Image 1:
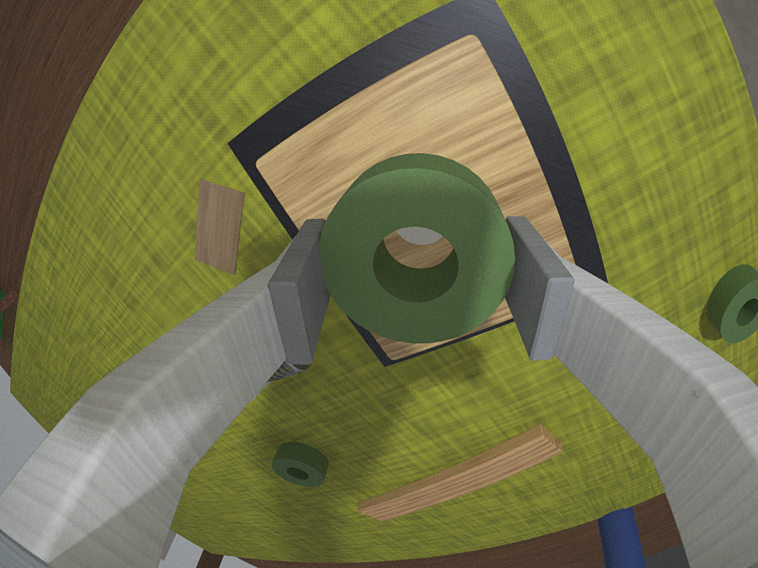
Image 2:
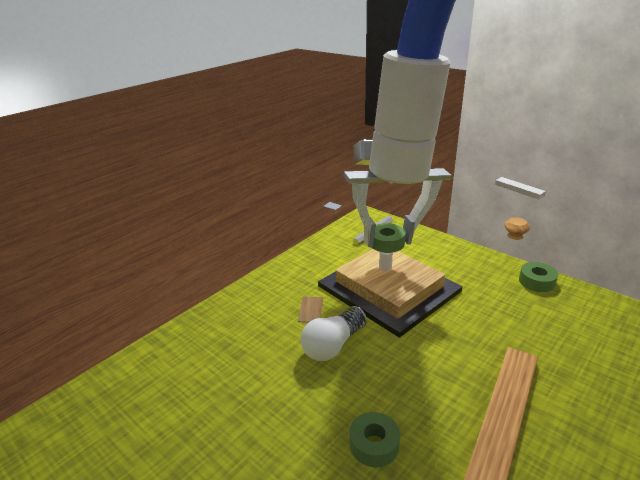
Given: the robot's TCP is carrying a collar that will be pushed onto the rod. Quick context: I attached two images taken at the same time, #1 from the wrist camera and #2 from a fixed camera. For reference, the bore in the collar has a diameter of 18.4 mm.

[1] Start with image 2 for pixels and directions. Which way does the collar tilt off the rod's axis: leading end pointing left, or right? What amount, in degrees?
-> 0°
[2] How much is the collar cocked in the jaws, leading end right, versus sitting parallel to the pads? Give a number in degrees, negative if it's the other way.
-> 6
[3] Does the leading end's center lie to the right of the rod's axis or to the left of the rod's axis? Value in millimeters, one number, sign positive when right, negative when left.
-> 0.3
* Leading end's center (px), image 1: [419, 236]
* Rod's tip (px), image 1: [421, 218]
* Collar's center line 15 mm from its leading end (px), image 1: [415, 264]
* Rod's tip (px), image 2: [386, 251]
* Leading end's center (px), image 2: [386, 243]
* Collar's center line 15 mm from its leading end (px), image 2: [387, 232]
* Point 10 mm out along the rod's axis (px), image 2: [386, 244]
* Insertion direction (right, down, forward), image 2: [0.03, 0.85, 0.52]
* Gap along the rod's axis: 11.4 mm
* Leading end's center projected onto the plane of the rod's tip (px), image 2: [386, 251]
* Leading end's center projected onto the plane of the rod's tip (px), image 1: [421, 220]
